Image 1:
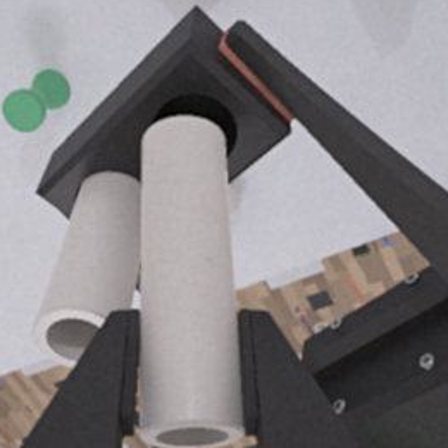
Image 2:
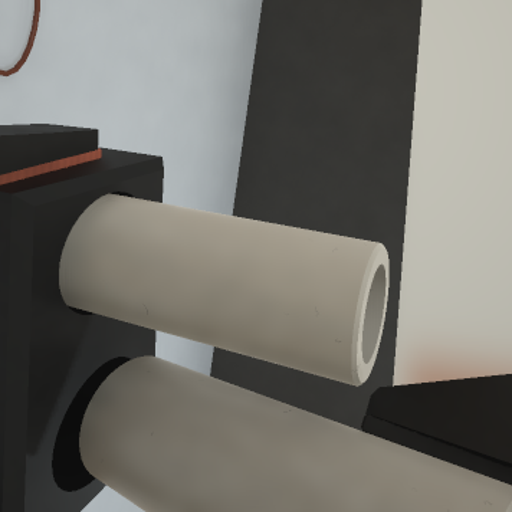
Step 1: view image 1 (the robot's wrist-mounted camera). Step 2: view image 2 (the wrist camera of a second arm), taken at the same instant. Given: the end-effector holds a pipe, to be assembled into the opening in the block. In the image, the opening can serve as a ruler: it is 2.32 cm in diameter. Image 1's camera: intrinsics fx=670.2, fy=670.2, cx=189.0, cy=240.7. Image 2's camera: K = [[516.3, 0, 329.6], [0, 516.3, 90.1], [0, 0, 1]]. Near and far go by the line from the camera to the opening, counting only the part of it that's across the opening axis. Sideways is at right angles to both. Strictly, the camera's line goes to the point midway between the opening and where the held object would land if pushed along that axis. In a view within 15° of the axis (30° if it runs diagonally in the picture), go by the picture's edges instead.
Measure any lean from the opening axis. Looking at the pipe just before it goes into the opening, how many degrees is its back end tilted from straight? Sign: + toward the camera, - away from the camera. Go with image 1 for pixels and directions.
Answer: -19°
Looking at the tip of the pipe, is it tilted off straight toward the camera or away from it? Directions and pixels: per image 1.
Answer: Toward
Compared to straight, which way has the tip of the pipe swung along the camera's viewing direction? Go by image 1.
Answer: Toward the camera
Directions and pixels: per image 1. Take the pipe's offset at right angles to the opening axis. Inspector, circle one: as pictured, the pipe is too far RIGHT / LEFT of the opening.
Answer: Left
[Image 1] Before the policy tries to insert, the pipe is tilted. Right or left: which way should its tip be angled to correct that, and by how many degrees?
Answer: Right, 8 degrees
